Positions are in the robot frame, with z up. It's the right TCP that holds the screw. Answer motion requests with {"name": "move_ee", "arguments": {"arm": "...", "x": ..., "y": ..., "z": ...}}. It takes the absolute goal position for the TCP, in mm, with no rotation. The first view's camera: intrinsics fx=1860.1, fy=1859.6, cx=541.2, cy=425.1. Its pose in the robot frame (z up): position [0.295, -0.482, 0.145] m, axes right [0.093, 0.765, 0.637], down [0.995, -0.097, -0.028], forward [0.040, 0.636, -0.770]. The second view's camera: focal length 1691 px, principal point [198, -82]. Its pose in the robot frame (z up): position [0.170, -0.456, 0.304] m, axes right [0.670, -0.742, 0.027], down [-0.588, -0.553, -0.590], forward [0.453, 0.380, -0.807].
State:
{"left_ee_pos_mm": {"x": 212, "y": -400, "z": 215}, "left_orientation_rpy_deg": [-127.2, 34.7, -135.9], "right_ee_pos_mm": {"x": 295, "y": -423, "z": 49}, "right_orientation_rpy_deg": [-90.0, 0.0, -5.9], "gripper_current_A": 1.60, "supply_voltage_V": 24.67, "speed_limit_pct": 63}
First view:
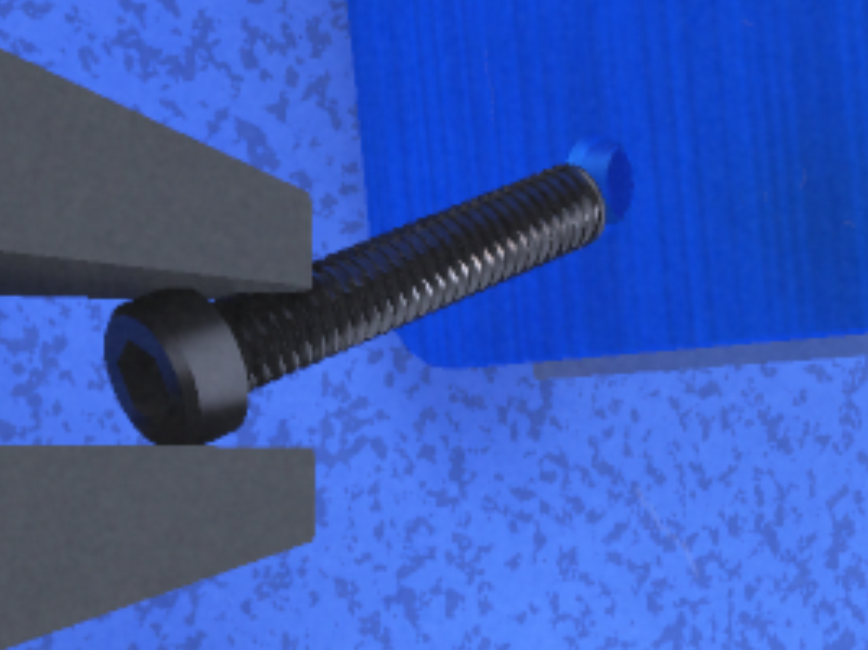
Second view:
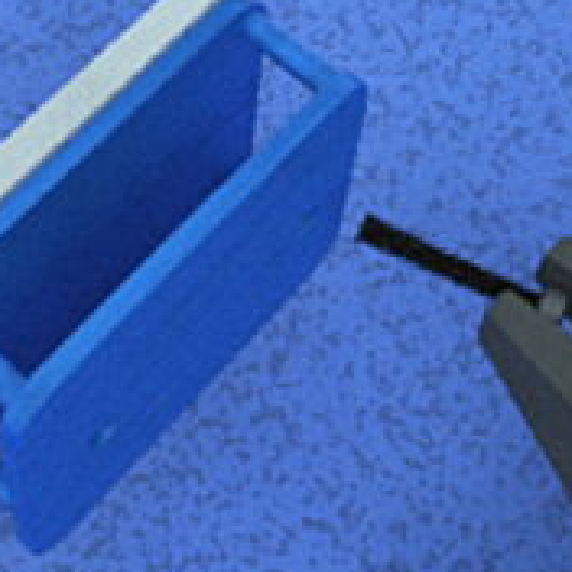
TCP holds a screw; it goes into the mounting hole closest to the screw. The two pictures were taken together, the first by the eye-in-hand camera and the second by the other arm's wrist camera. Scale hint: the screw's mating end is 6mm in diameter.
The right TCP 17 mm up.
{"name": "move_ee", "arguments": {"arm": "right", "x": 295, "y": -423, "z": 66}}
